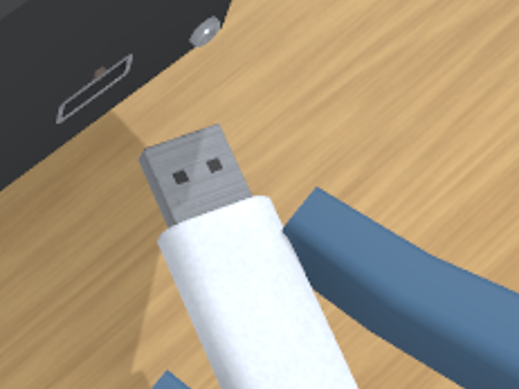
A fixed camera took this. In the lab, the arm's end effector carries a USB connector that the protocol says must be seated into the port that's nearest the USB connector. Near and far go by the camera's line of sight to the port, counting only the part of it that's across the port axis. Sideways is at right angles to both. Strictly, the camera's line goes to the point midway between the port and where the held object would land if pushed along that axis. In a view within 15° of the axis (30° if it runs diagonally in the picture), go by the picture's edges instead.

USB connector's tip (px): (178, 140)
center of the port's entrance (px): (94, 88)
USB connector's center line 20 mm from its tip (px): (235, 268)
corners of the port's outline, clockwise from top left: (63, 104), (128, 57), (124, 73), (61, 119)
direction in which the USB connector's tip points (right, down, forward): [-0.35, -0.89, 0.29]
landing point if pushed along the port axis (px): (115, 75)
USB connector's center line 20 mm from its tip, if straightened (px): (275, 242)
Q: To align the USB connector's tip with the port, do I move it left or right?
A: left
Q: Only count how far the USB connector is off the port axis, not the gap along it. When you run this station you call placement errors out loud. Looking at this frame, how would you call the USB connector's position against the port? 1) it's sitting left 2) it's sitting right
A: 2
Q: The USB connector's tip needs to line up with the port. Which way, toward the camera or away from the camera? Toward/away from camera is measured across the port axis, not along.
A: toward
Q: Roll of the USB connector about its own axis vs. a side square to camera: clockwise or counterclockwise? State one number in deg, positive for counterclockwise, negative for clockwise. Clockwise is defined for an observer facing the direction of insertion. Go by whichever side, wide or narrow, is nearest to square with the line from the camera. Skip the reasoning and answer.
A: -19
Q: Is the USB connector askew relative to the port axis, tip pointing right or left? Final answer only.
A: right
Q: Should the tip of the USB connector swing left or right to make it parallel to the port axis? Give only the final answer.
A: left
